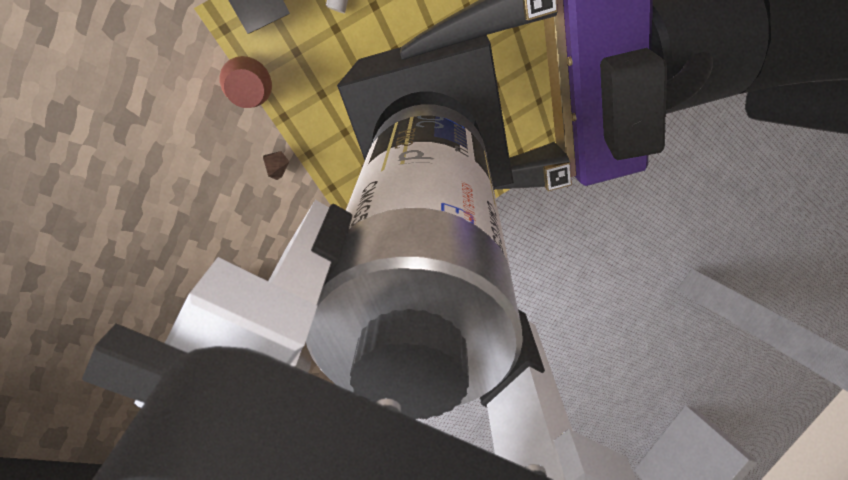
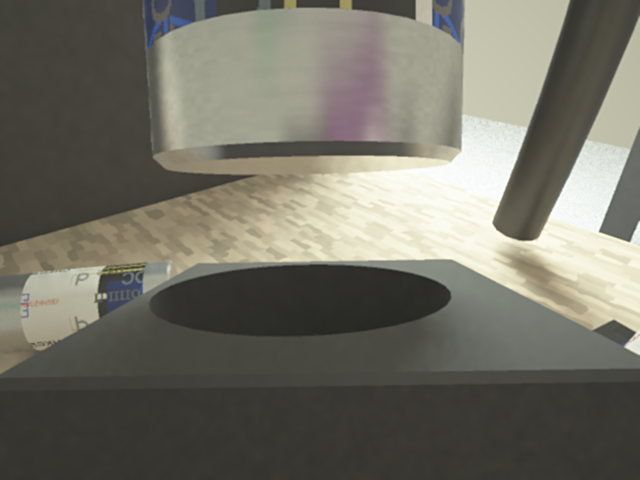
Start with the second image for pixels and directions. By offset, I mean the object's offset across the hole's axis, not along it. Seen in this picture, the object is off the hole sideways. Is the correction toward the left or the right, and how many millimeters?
Toward the left, 2.1 mm
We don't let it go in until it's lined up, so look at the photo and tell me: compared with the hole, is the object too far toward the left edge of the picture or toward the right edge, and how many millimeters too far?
Toward the right edge, 2.1 mm
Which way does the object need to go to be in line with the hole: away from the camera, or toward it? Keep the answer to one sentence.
It needs to go away from the camera.
